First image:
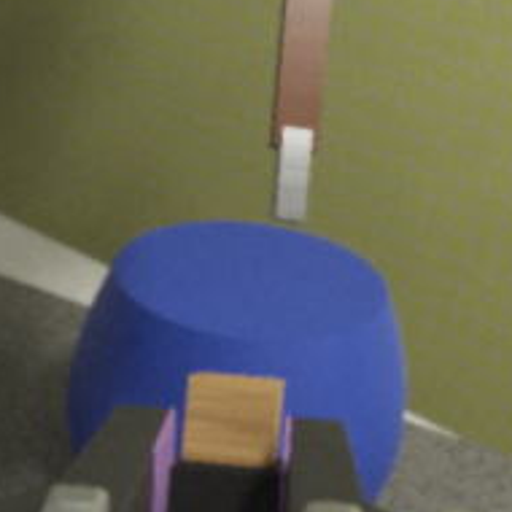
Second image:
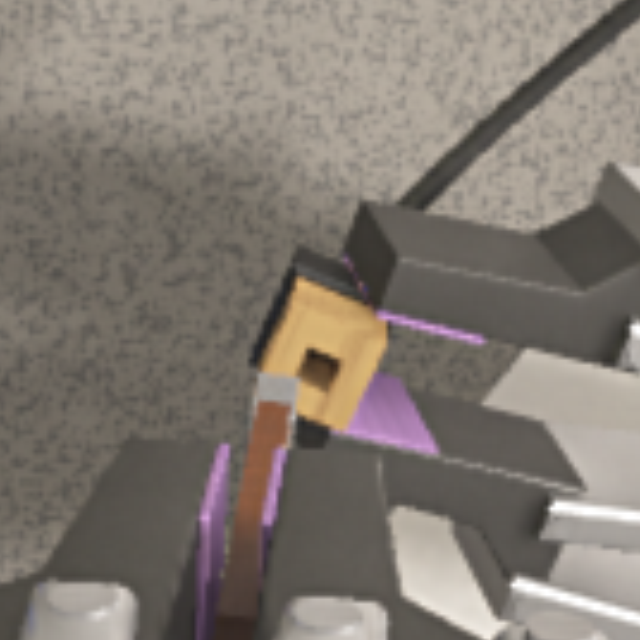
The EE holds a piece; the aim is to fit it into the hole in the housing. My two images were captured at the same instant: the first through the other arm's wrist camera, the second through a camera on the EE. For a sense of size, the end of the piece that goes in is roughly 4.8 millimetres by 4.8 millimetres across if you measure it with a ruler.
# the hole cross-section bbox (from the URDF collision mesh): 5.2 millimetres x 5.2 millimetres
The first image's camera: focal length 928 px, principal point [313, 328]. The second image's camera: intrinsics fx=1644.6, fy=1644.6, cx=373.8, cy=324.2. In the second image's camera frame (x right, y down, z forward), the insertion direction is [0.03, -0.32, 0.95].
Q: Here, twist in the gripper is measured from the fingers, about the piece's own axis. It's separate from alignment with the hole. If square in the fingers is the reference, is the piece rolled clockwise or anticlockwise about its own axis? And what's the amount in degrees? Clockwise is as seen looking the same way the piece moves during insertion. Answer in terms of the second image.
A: Unclear from this view: somewhere between 22° clockwise and 10° anticlockwise. I'd look again from closer, or from another side.
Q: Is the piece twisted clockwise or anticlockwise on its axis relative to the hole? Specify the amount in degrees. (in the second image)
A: Hard to tell from this view: probably between 2° clockwise and 30° anticlockwise. I'd look again from closer, or from another side.
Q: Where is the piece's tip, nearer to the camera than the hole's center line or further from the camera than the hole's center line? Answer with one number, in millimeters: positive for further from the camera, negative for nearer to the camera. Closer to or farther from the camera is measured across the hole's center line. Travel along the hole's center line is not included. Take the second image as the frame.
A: -6.1
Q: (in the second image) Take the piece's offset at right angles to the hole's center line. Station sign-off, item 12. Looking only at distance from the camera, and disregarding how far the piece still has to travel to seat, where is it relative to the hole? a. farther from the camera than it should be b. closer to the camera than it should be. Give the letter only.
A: b
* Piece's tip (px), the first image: [287, 220]
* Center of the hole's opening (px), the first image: [238, 377]
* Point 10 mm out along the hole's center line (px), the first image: [244, 315]
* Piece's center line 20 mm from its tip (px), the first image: [297, 100]
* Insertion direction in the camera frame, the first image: [-0.09, 1.00, -0.01]
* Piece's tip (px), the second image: [277, 393]
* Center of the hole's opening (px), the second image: [318, 370]
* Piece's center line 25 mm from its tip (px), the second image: [262, 482]
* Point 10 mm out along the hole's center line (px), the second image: [313, 397]
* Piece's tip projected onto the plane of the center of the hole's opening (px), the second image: [294, 321]
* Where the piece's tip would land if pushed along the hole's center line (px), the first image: [272, 379]
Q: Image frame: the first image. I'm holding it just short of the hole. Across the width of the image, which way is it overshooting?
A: To the right.
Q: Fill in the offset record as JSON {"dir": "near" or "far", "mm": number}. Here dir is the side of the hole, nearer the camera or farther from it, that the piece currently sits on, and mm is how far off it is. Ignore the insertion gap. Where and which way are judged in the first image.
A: {"dir": "far", "mm": 5.1}
